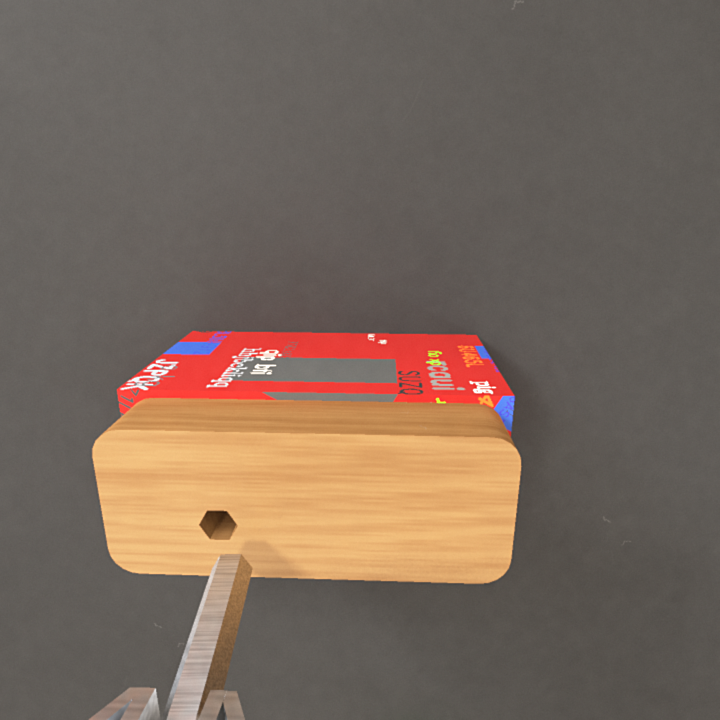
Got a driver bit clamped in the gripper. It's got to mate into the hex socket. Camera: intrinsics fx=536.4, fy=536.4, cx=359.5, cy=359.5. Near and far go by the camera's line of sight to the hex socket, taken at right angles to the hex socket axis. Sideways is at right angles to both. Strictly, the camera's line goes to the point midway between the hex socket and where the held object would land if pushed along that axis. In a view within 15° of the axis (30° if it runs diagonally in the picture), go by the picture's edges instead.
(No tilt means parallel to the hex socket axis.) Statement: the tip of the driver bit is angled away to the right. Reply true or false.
false
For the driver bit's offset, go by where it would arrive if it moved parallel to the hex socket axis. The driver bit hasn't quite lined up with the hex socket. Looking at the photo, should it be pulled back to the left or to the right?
It should be pulled back to the left.
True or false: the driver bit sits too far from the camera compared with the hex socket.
True
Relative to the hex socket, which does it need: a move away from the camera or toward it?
toward
